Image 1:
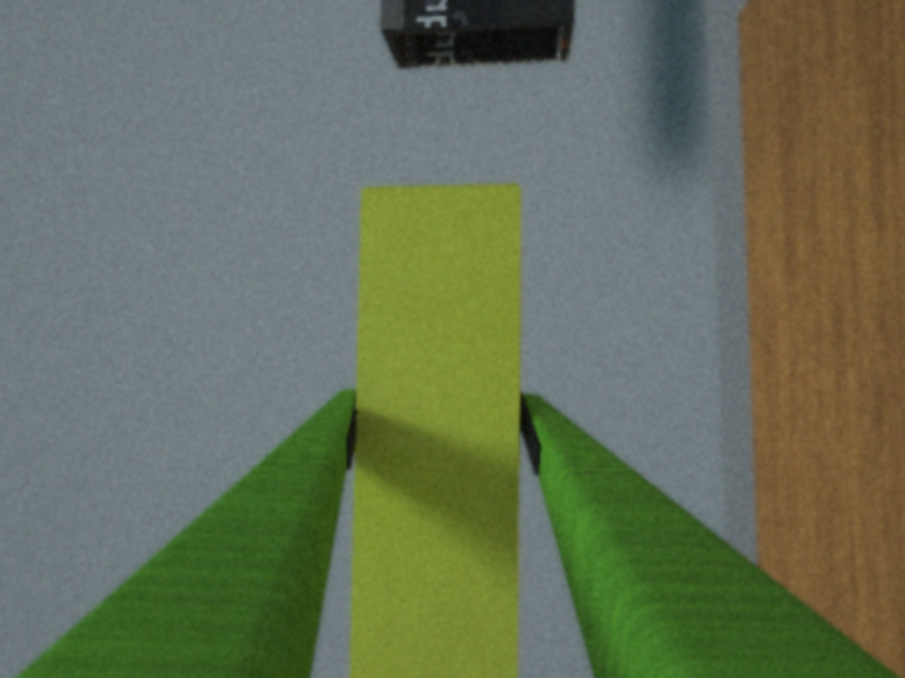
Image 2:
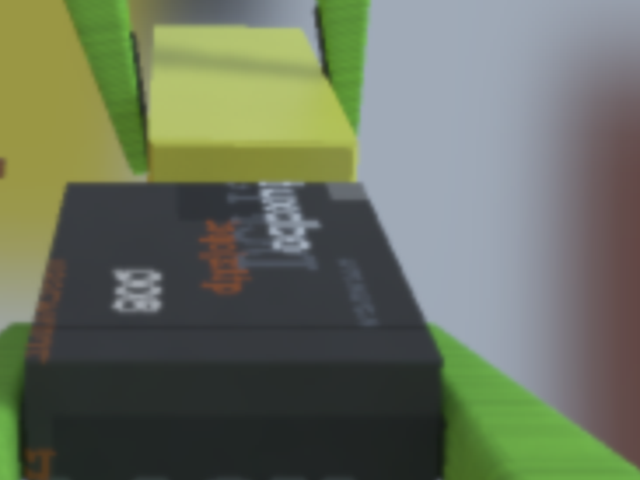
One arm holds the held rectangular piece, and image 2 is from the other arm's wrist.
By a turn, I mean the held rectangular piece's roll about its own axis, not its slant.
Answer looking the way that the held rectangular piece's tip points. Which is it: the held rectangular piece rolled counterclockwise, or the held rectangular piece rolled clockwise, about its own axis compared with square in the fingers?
Counterclockwise

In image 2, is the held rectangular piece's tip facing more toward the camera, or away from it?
Toward

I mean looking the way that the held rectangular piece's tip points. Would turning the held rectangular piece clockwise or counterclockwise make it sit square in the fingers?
Clockwise

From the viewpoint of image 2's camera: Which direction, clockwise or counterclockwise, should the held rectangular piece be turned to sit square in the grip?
Counterclockwise
